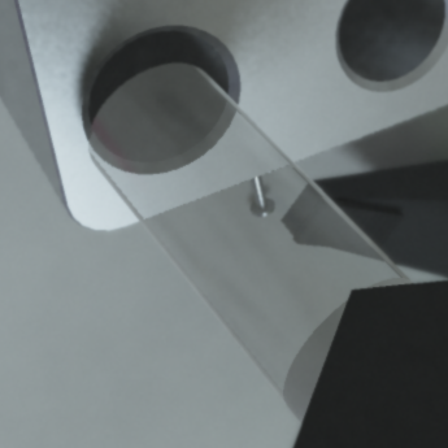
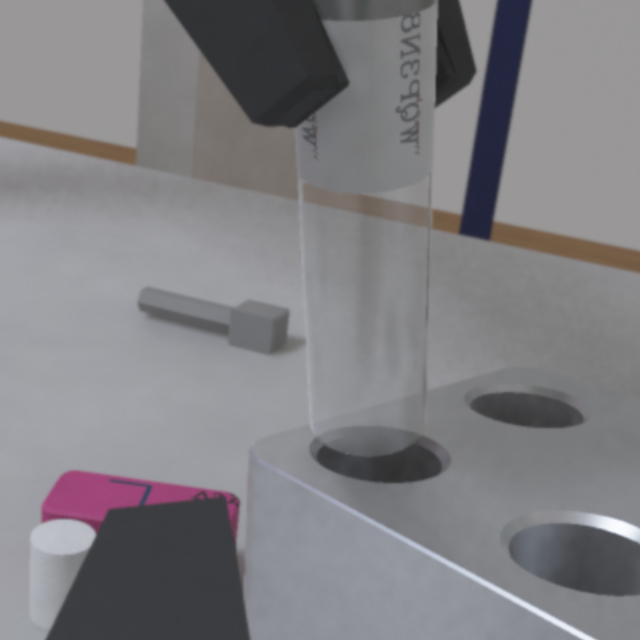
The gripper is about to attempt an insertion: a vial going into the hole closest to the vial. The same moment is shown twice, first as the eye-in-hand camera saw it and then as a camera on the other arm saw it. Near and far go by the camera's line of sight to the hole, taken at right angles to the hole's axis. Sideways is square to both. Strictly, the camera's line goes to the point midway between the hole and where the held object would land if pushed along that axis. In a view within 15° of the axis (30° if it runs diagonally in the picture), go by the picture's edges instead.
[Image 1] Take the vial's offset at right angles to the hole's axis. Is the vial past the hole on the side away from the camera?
No
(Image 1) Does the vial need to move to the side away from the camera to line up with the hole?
Yes
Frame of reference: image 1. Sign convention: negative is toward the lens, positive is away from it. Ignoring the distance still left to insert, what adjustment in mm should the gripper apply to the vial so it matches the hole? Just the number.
1.9
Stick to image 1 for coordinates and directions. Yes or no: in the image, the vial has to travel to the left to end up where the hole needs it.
No
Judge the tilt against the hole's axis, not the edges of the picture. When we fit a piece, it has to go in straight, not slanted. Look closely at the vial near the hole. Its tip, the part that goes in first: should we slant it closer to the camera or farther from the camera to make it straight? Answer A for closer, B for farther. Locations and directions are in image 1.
B
